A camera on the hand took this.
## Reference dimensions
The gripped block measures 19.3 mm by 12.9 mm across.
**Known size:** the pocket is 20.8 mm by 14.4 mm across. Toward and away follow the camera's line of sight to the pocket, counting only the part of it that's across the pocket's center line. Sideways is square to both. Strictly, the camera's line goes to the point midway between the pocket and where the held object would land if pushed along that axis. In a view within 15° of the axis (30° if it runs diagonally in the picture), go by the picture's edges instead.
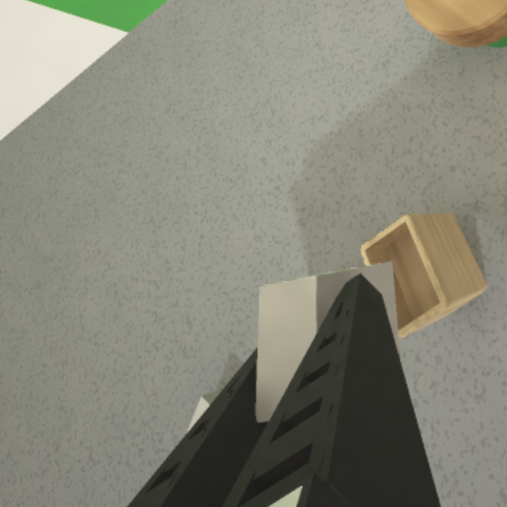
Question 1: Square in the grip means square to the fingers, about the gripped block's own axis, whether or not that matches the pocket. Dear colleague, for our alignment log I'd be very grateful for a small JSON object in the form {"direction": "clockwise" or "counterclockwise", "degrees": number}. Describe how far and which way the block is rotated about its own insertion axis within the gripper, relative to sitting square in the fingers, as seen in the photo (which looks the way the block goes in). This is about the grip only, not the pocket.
{"direction": "clockwise", "degrees": 21}

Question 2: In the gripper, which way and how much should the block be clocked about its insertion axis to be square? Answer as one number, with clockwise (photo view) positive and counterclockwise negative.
-21°

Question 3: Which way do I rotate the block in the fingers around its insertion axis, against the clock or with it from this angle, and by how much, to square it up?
Against the clock, 21°

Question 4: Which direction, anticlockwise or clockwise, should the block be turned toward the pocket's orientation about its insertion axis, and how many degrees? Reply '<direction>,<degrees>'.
anticlockwise,21

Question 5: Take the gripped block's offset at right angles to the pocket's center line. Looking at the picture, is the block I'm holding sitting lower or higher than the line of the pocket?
lower

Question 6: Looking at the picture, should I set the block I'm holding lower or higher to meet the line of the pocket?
higher

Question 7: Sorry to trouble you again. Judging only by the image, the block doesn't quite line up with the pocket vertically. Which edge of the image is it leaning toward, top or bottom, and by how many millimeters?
Bottom, 6.3 mm

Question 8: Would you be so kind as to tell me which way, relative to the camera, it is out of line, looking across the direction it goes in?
Toward the camera
